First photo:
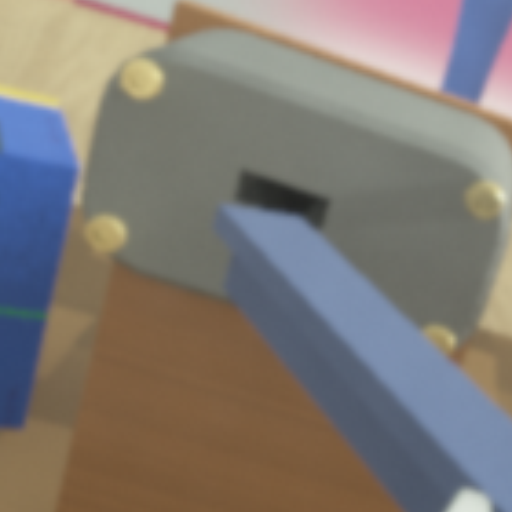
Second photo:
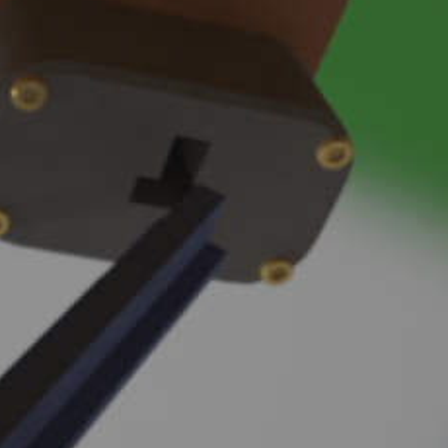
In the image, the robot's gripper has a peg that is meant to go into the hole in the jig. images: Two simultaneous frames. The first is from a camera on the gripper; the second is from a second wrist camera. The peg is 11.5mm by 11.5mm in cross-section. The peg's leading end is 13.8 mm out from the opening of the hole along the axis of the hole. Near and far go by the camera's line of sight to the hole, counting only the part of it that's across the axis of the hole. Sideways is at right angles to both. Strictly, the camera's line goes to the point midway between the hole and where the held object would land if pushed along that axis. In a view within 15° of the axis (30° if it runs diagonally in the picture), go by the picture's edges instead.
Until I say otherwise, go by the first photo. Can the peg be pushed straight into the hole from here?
Not yet. Tilt the peg's back end 31° left and 9° up in the image, pivoting on its leading end. Then slide it straight in.

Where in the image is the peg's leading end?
[249, 250]

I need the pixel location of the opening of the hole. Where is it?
[274, 225]

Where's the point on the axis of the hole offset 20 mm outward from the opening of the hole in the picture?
[239, 264]

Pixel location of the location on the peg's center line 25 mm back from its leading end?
[321, 330]

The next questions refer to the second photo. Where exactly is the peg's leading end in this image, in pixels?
[198, 221]

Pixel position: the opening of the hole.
[180, 174]

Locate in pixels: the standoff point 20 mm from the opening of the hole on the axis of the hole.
[206, 244]

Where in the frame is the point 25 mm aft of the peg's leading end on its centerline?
[131, 294]

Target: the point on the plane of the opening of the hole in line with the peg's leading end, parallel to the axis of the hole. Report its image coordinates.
[181, 175]

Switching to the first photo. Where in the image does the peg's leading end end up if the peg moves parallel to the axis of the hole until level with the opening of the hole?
[273, 225]

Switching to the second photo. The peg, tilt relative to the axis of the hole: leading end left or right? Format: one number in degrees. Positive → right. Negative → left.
27

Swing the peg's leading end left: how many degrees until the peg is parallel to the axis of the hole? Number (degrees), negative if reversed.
27
